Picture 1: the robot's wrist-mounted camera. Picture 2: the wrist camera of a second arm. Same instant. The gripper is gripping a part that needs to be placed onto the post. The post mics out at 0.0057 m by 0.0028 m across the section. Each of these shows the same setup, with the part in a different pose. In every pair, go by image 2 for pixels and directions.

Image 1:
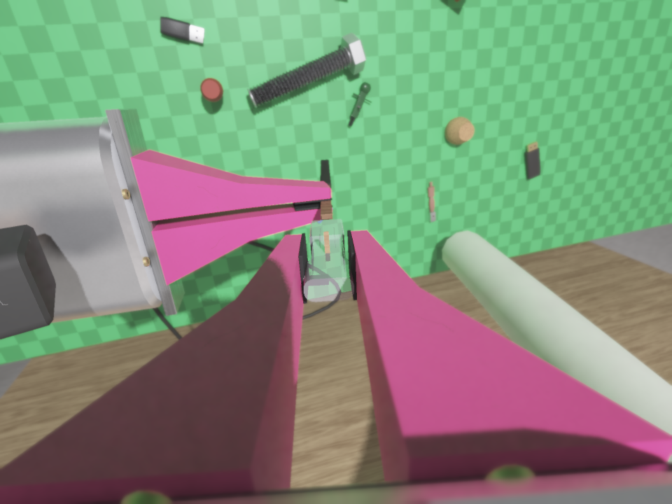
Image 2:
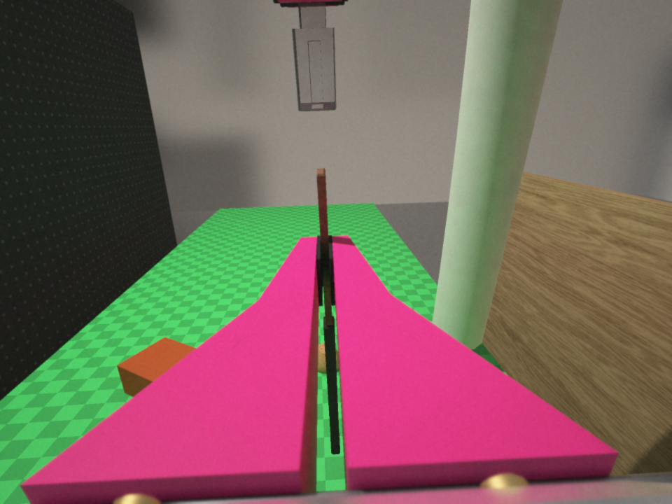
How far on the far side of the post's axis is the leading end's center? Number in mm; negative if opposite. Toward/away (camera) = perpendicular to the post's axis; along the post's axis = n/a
0.0
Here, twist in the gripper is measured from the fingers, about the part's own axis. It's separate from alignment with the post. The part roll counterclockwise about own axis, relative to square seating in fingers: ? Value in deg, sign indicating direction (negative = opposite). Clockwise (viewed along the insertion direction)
0
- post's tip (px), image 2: (320, 170)

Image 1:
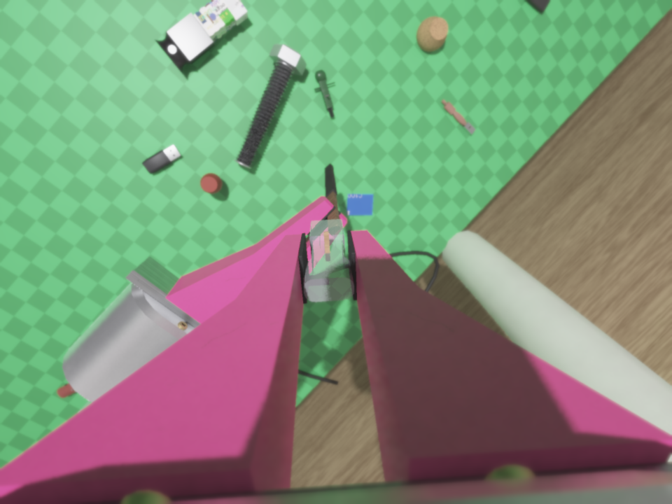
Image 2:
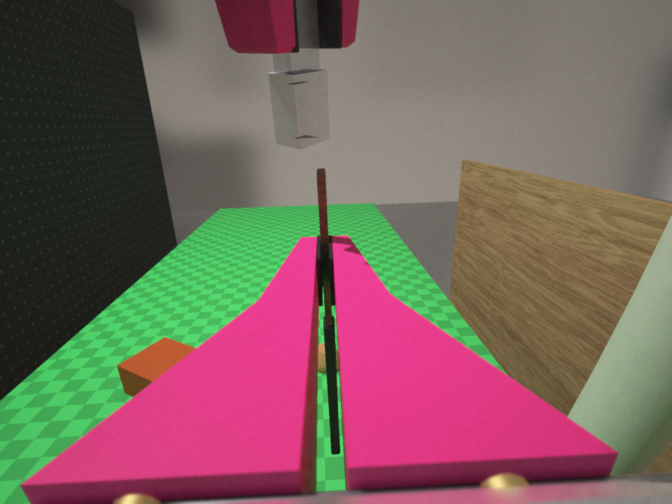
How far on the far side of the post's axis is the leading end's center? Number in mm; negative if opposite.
0.0
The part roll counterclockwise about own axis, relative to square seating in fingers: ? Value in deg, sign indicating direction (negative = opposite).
0
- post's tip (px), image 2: (320, 170)

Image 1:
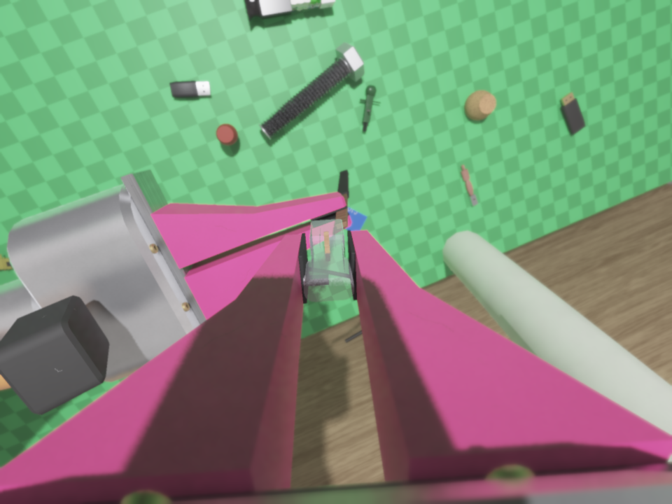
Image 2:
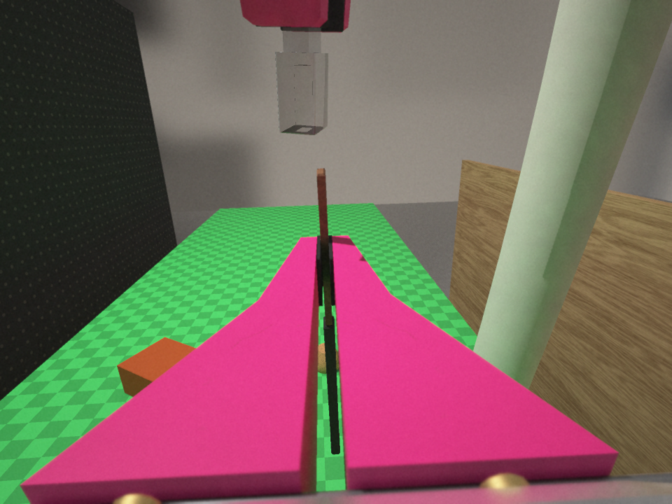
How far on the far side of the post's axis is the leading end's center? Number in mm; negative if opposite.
-4.8
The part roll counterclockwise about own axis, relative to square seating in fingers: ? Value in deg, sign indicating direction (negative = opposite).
0
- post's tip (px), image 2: (320, 170)

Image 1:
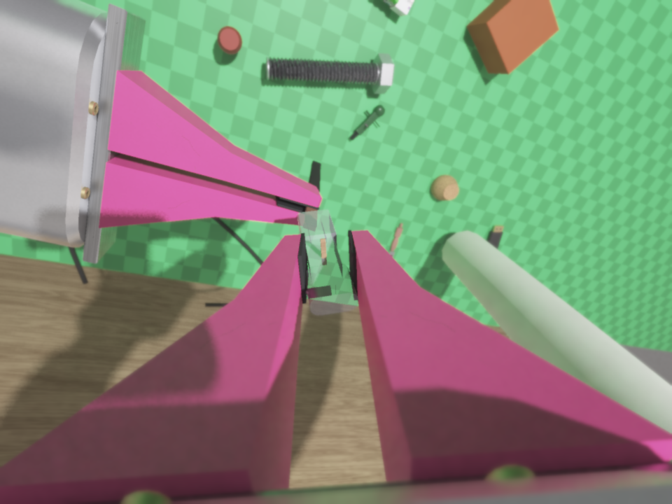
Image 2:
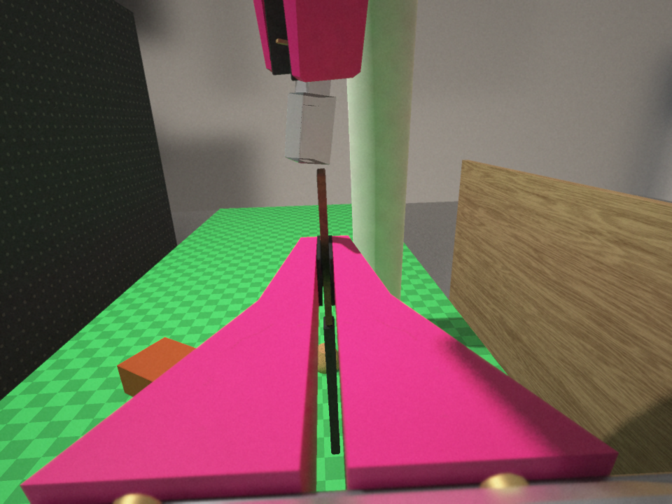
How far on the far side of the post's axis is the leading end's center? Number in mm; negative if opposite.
0.6
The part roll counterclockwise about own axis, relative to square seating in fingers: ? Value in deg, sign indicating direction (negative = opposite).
-1
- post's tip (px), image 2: (320, 170)

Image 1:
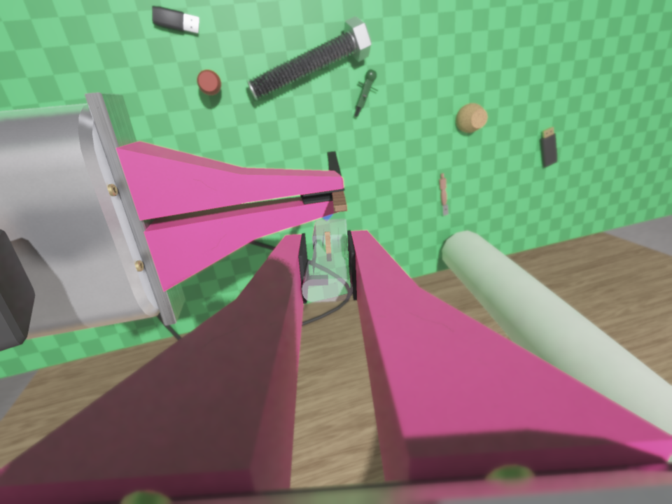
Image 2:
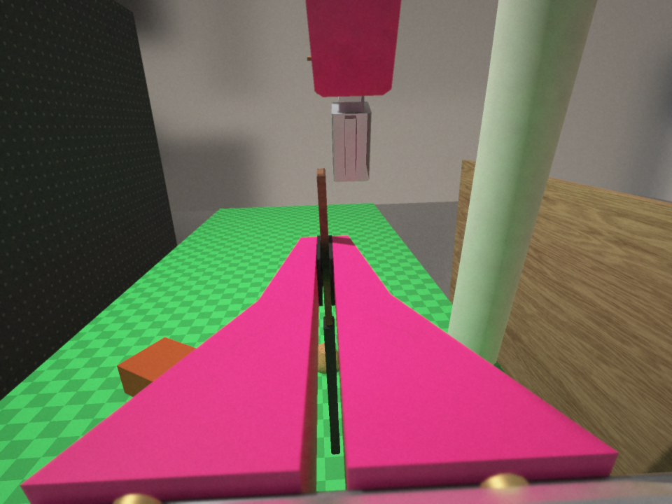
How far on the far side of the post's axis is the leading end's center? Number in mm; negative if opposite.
-4.6
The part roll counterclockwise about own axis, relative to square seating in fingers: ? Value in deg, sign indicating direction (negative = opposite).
0
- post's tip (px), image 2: (320, 170)
